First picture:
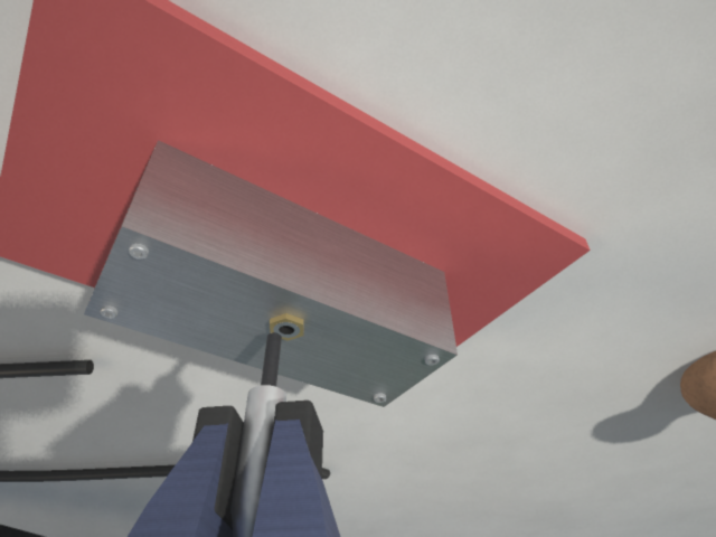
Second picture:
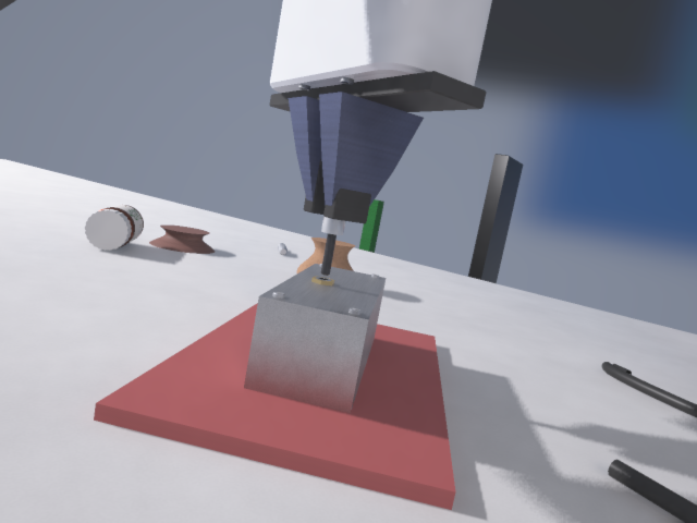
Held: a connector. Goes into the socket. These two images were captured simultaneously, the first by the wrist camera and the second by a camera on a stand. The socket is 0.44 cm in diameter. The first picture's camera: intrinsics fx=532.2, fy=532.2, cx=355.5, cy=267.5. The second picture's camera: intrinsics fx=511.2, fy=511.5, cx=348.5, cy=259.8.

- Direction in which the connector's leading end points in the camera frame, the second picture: [-0.18, 0.97, 0.14]
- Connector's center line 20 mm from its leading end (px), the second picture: (333,228)
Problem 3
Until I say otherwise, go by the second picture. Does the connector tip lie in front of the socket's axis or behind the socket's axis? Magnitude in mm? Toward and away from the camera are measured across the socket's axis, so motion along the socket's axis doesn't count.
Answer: In front, 3.1 mm
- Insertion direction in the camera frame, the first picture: [-0.01, -0.74, 0.67]
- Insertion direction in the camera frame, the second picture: [-0.18, 0.97, 0.13]
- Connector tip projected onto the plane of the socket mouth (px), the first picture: (275,327)
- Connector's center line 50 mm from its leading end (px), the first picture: (250,534)
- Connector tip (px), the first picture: (274,335)
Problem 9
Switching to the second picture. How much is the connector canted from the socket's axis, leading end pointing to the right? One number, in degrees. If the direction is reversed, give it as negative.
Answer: 0
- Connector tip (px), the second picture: (325,274)
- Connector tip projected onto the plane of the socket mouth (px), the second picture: (324,280)
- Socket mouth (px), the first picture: (286,329)
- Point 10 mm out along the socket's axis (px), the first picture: (283,361)
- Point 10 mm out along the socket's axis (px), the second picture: (327,256)
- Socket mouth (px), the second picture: (323,279)
